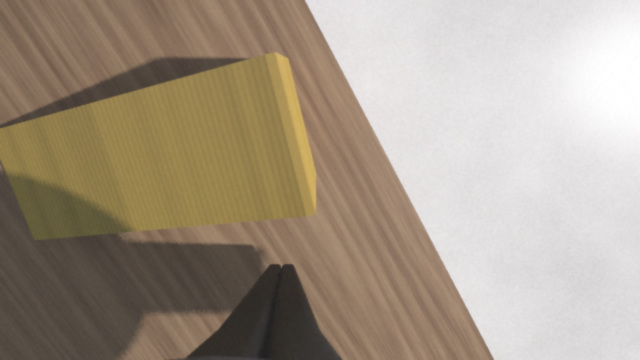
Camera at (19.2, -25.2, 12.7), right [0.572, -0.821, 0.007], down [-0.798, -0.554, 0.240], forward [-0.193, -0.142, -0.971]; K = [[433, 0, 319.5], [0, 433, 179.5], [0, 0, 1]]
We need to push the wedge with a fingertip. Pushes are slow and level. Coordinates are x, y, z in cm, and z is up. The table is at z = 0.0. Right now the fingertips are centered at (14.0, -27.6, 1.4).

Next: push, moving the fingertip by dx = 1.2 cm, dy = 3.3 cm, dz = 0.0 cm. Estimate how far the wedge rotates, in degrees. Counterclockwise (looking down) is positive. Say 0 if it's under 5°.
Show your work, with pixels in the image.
The push goes from (282, 276) to (205, 177).
In the image, it goes mostly up.
The center of mass is at (185, 150).
The push's line passes through the center of mass.
Pushing up, through the center of mass, slides it with almost no turn.
Answer: 0

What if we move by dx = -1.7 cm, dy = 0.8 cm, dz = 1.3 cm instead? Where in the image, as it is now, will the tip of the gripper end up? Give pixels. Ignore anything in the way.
(216, 332)
